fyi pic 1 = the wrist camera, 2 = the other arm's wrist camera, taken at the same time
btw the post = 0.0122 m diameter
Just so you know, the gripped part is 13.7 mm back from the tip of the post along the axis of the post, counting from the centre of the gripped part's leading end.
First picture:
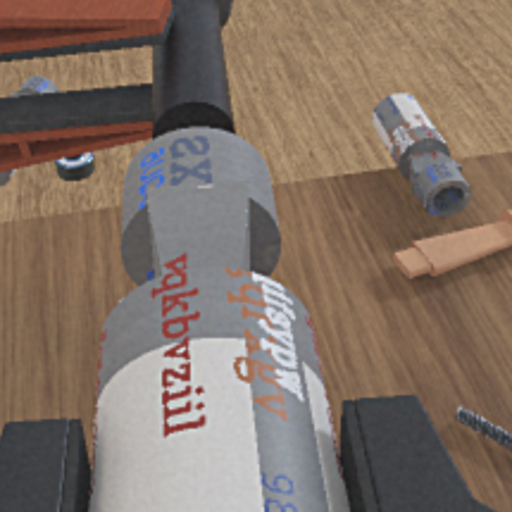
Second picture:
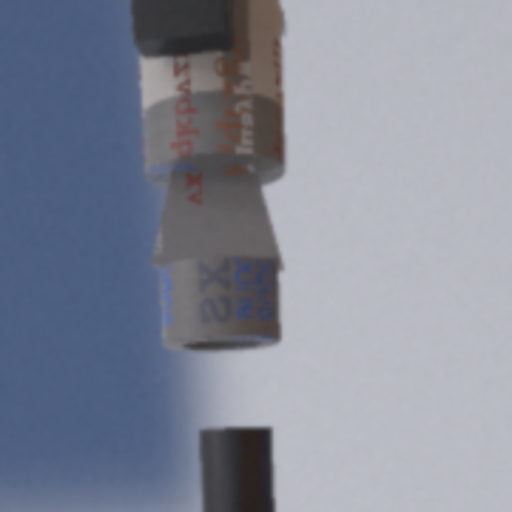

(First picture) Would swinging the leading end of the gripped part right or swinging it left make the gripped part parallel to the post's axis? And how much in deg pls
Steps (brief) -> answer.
Leading end at (197, 186)
30 mm back along its center line: (208, 367)
If it were straight, that would be at (209, 366)
The difference has a component of 0.5 px left
At about 9.69 px/mm, that's 0.5 / 9.69 = 0.1 mm
Its back end leans asin(0.1 / 30) = 0° that way
Answer: 0°
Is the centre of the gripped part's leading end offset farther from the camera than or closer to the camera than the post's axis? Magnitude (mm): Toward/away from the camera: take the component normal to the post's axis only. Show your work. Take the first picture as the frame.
The first picture: leading end at (197, 186), post at (194, 136)
The second picture: leading end at (222, 345), post at (235, 428)
Let g be the gap along the axis, d the offset away from the first picture's camera, and s the offset to the right in the first picture
s ≈ -0.1 mm
In the first picture it looks 6.5 mm out along the axis: 0.57 g + 0.82 d = 6.5
In the second picture it looks 13.6 mm out along the axis: 1.0 g + 0.01 d - 0.05 s = 13.6
Solving: g = 13.6 mm, d = -1.5 mm
Answer: Closer, 1.5 mm
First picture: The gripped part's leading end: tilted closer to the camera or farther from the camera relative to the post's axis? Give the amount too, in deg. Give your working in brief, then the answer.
If it were straight, the gripped part would be seen about 38° from end-on
It's seen about 38° from end-on
Its back end leans 38 - 38 = 0°
Answer: 0°
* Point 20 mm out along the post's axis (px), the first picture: (200, 227)
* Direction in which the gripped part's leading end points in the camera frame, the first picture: [-0.04, -0.55, 0.83]
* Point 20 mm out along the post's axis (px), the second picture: (230, 305)
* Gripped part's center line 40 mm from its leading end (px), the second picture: (212, 92)
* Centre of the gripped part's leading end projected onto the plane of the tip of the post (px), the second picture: (226, 429)
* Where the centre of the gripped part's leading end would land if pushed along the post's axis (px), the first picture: (193, 128)
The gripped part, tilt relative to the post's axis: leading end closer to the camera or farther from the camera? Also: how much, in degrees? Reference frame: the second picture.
0°
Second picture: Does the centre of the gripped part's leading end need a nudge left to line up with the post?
No
